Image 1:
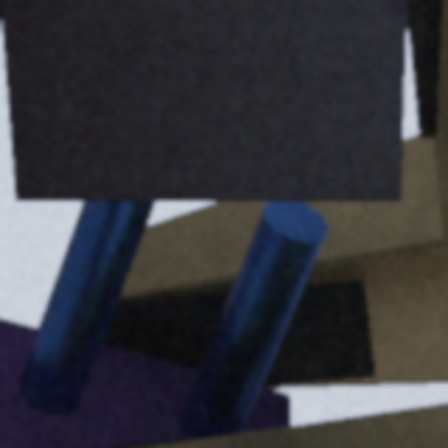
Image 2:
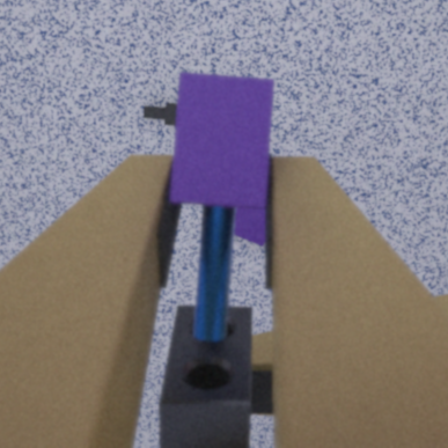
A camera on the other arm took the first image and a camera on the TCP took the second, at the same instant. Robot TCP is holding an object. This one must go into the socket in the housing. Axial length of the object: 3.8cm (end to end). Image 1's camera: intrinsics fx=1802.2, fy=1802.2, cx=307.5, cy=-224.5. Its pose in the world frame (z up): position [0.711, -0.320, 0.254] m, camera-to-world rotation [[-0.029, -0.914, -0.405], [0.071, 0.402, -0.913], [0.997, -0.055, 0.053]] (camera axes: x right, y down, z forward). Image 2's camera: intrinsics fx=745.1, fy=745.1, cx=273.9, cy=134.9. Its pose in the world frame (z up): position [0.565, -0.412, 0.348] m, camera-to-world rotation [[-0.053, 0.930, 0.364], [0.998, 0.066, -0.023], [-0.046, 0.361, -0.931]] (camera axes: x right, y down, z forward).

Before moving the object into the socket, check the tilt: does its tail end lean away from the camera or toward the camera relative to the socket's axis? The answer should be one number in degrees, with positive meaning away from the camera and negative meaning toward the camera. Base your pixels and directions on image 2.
18.7

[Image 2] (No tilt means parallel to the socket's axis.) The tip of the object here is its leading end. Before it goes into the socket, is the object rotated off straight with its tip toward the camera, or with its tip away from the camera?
It's rotated with its tip toward the camera.

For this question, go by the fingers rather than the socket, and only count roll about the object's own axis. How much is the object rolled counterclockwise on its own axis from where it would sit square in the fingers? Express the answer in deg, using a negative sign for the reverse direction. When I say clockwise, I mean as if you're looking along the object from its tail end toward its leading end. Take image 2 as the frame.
0.8

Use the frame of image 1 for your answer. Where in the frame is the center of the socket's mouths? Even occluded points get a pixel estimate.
(212, 145)

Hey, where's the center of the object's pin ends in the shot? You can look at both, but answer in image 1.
(213, 196)

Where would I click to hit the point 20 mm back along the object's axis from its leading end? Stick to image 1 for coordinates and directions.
(128, 414)

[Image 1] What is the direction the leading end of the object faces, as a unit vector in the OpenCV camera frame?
[0.33, -0.88, -0.35]

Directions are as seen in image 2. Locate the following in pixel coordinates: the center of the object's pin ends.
(211, 325)

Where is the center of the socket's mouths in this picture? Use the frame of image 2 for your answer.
(210, 348)

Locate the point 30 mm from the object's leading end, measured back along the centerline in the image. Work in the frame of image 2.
(225, 130)

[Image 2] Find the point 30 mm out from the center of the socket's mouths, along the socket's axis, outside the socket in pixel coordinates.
(212, 169)

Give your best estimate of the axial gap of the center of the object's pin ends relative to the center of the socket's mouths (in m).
0.004 m

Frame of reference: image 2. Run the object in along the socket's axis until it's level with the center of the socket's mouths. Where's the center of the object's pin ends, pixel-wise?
(211, 348)

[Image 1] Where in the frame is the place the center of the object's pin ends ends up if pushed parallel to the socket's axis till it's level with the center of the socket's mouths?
(212, 146)

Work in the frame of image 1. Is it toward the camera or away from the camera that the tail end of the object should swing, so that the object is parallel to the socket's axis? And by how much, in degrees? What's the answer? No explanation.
Away, 1.7°

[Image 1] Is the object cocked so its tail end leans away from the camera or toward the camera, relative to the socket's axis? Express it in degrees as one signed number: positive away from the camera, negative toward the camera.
-1.7
